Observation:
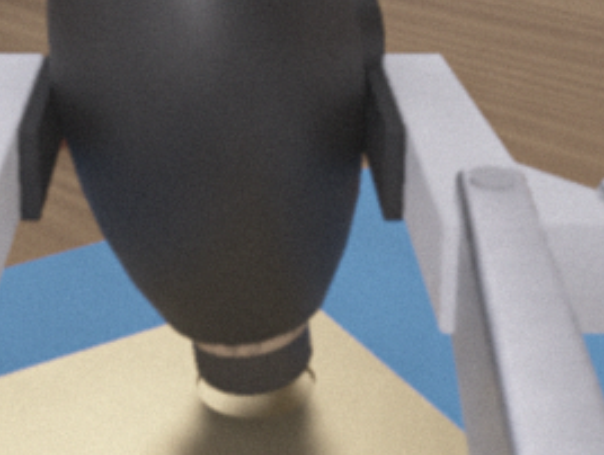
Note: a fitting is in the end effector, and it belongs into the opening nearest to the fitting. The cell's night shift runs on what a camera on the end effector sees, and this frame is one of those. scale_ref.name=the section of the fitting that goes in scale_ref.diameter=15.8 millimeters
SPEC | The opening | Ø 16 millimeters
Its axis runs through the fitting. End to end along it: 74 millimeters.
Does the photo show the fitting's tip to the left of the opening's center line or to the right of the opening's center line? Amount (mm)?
0.0 mm
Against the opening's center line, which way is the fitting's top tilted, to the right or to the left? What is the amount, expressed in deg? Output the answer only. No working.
Left, 6.4°
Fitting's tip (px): (254, 361)
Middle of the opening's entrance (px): (255, 380)
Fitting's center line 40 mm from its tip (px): (210, 80)
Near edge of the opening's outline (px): (256, 417)
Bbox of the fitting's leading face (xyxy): [199, 329, 310, 396]
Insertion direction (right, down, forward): [0.04, 0.97, 0.24]
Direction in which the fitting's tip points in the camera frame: [0.15, 0.96, 0.24]
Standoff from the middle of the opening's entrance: 2.9 mm
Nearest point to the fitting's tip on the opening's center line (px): (255, 361)
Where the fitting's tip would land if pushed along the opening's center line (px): (255, 380)
